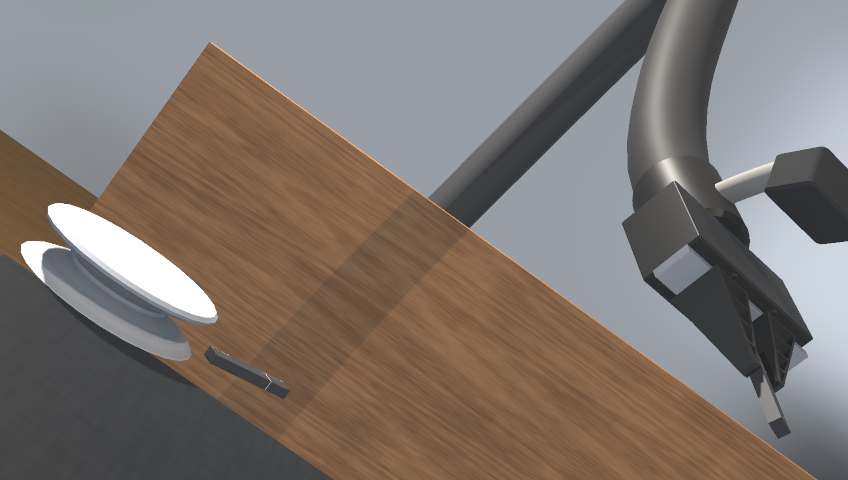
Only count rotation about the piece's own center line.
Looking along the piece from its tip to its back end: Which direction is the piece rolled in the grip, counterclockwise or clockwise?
clockwise
